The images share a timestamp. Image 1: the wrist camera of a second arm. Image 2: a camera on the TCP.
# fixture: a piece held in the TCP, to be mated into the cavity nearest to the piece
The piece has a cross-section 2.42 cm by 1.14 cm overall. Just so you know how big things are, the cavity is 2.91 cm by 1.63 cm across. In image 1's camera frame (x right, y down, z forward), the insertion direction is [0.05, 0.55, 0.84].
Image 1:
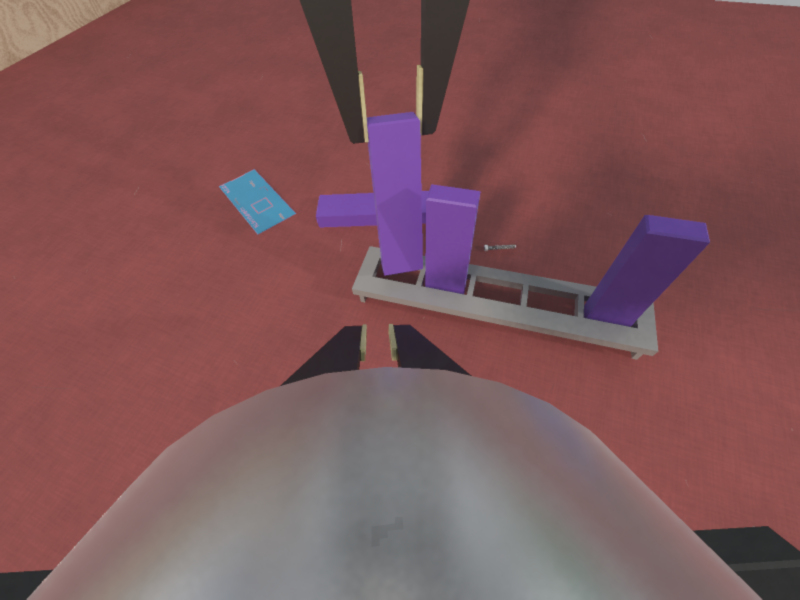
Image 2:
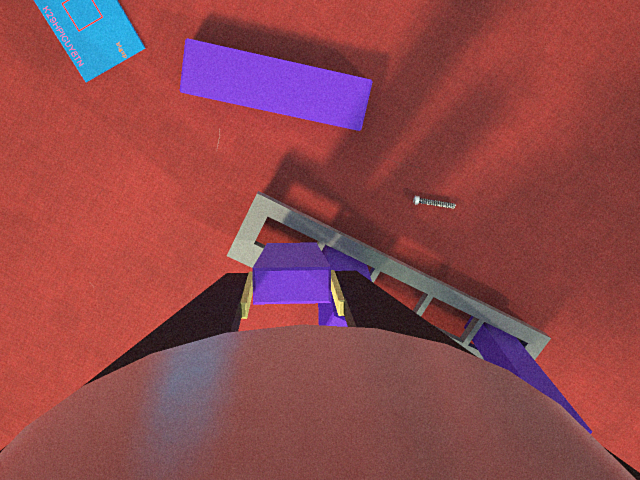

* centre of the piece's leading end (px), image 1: (402, 267)
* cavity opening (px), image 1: (397, 271)
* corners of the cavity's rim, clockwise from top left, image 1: (379, 257), (422, 265), (415, 285), (372, 276)
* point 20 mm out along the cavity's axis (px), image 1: (395, 250)
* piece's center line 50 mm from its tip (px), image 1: (397, 194)
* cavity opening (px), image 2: (286, 242)
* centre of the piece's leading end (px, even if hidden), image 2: (291, 254)
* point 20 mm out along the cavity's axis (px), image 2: (284, 256)
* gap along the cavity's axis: 7.0 mm
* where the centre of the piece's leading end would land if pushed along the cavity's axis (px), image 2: (292, 249)
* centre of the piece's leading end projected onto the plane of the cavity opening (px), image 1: (402, 274)

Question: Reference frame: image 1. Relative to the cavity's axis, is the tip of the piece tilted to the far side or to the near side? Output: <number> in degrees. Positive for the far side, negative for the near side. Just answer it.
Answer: -14

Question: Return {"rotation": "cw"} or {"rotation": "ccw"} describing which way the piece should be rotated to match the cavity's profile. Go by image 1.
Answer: {"rotation": "cw"}

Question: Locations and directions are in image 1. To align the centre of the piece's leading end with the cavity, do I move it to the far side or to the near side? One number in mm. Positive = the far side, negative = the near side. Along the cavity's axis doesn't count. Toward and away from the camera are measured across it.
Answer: 3.2

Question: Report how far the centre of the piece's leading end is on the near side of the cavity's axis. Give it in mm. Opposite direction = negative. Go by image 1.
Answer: 3.2

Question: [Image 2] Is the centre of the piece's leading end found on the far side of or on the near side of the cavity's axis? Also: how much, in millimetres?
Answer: far side, 3.1 mm

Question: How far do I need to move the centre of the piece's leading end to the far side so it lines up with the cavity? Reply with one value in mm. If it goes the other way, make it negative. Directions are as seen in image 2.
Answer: -3.1

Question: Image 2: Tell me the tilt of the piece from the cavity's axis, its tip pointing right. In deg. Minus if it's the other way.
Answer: 0

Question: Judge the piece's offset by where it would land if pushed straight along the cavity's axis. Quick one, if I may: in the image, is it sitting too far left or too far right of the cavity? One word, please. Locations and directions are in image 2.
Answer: right
